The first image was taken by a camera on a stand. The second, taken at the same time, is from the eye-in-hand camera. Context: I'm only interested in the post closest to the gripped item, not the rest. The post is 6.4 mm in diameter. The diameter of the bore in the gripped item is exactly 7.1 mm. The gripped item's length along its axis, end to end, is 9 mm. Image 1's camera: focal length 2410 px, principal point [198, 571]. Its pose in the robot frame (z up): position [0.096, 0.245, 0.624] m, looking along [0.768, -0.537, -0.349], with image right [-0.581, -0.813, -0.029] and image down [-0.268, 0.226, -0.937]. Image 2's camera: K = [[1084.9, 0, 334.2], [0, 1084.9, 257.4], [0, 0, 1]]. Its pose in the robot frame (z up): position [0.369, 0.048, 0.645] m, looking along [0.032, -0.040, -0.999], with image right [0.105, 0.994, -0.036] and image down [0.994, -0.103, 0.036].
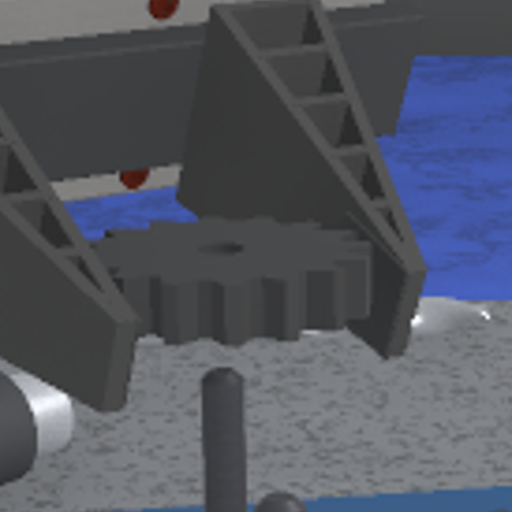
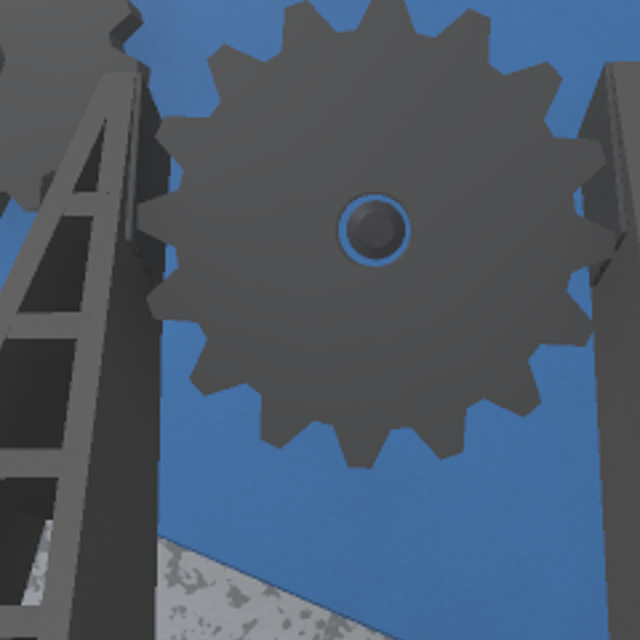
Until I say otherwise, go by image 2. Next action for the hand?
It's lined up and straight, so slide it straight on.
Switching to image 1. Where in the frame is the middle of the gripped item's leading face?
[221, 306]
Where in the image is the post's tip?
[222, 370]
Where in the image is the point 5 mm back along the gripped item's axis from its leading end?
[221, 273]
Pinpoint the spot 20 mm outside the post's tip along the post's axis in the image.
[218, 235]
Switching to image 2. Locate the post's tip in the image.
[376, 230]
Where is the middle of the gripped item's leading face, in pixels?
[374, 230]
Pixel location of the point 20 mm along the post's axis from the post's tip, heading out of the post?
[376, 232]
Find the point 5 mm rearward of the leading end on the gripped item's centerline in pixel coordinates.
[374, 230]
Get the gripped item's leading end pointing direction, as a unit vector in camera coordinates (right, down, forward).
[0.04, -0.03, 1.00]
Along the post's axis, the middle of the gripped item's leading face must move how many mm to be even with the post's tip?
10 mm
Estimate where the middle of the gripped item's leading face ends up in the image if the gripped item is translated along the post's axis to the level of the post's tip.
[374, 229]
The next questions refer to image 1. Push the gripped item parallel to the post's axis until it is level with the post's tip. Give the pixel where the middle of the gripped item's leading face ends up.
[223, 370]
